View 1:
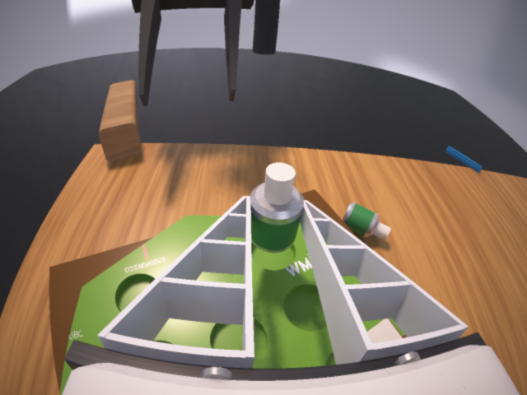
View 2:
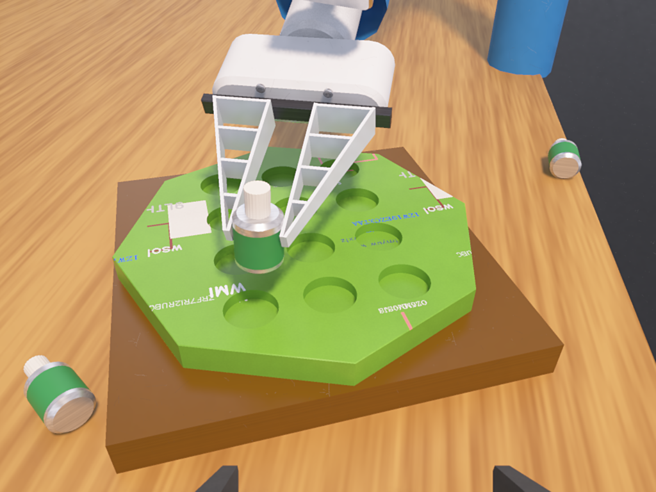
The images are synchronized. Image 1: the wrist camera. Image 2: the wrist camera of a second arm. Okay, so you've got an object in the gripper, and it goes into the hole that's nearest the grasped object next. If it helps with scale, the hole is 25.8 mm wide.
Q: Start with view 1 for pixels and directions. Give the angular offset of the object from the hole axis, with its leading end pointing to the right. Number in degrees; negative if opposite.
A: 1.9
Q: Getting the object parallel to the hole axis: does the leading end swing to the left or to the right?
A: left
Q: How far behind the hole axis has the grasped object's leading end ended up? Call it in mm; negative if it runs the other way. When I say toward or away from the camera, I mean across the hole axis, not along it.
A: -8.2
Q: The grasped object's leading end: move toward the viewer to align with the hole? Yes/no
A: no
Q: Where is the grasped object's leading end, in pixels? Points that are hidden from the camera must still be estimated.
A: [272, 236]
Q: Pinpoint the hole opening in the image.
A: [273, 250]
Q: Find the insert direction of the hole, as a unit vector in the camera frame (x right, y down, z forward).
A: [-0.09, 0.72, 0.69]
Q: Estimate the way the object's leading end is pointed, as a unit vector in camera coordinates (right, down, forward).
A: [-0.06, 0.71, 0.70]
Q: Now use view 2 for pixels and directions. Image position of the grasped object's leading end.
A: [259, 261]
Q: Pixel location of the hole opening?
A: [250, 308]
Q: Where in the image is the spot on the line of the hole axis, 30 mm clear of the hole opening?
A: [245, 257]
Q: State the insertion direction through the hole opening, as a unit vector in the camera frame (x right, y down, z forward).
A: [-0.01, 0.79, 0.61]
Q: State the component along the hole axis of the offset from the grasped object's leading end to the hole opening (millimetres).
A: 22.5 mm
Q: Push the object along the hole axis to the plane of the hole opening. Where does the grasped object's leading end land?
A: [262, 298]
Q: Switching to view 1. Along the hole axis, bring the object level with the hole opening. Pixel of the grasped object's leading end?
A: [267, 261]
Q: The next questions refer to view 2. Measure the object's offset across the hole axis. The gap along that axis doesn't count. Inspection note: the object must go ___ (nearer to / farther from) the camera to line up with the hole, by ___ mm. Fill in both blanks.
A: Nearer to, 6.0 mm
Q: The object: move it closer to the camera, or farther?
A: Closer
